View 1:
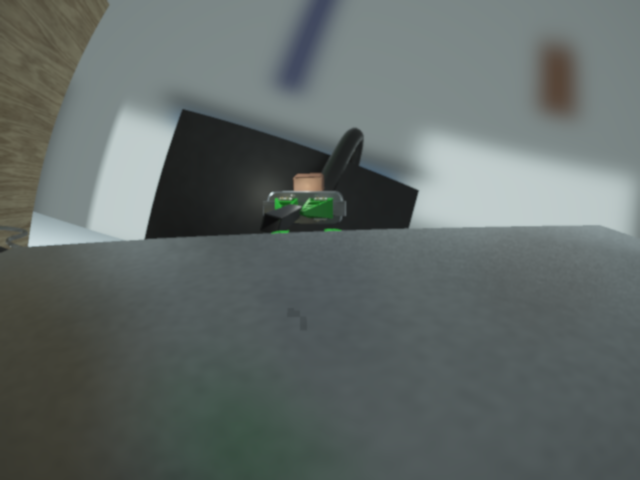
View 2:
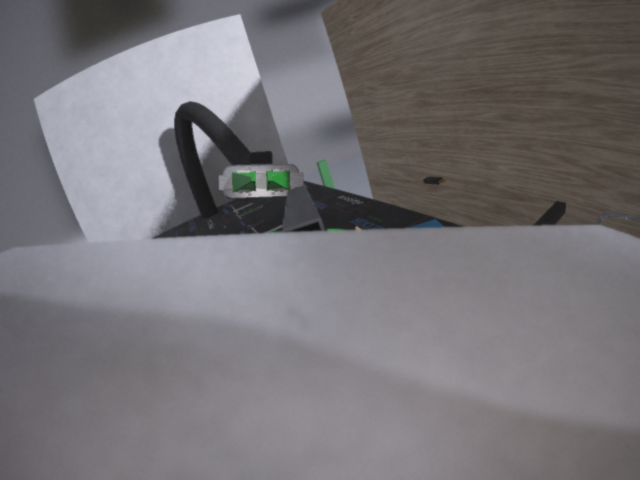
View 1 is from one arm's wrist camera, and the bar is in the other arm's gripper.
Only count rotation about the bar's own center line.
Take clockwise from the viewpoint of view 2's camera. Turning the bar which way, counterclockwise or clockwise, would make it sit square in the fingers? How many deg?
Clockwise, 16°
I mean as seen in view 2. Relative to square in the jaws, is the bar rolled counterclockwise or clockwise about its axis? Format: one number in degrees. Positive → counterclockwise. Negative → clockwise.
16
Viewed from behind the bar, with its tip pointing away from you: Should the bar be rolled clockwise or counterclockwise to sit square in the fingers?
Clockwise
